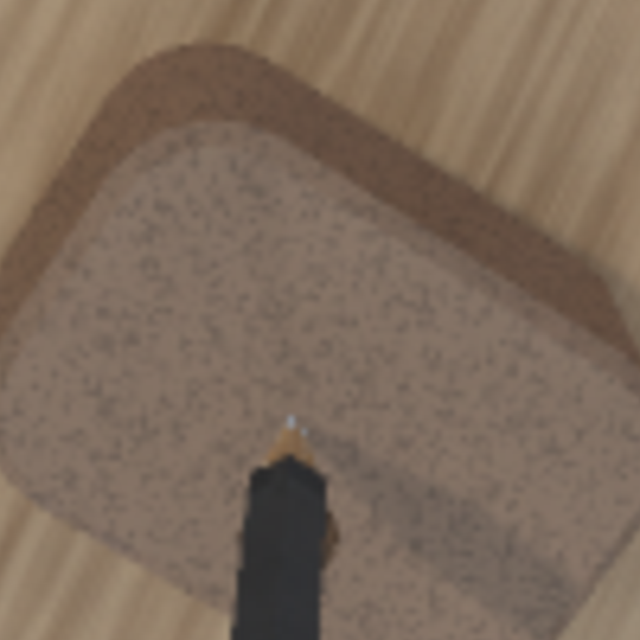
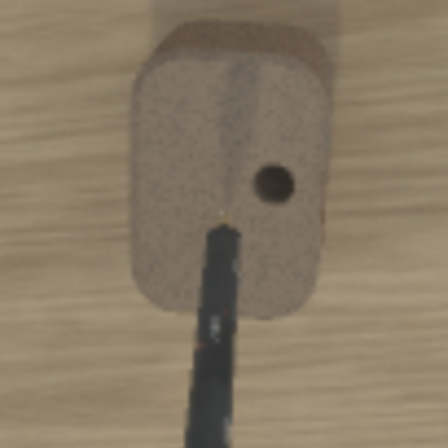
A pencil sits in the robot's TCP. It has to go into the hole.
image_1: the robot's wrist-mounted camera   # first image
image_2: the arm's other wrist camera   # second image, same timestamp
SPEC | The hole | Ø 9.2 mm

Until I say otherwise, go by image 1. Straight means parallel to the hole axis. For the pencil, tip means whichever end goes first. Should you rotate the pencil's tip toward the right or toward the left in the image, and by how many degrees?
Toward the left, 5°
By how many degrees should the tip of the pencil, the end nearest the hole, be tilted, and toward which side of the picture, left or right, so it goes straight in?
5° to the left
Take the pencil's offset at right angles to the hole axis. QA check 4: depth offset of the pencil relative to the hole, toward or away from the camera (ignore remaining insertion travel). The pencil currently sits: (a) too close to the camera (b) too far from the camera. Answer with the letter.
a
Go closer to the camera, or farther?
Farther.
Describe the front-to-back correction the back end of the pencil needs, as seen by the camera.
Leaning toward the camera
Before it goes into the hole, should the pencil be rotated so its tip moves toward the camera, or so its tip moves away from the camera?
It should be rotated so its tip moves away from the camera.
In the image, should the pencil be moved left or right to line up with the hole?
Left
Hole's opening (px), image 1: [289, 538]
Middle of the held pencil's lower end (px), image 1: [293, 420]
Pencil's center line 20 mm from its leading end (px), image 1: [286, 509]
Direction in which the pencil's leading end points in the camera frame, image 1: [0.03, -0.39, 0.92]
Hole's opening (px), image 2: [273, 184]
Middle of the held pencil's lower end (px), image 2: [226, 209]
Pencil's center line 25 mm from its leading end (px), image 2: [222, 257]
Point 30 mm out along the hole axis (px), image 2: [261, 233]
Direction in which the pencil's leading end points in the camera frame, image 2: [0.03, -0.39, 0.92]
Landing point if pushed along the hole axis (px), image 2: [226, 209]
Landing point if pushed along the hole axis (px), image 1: [293, 420]
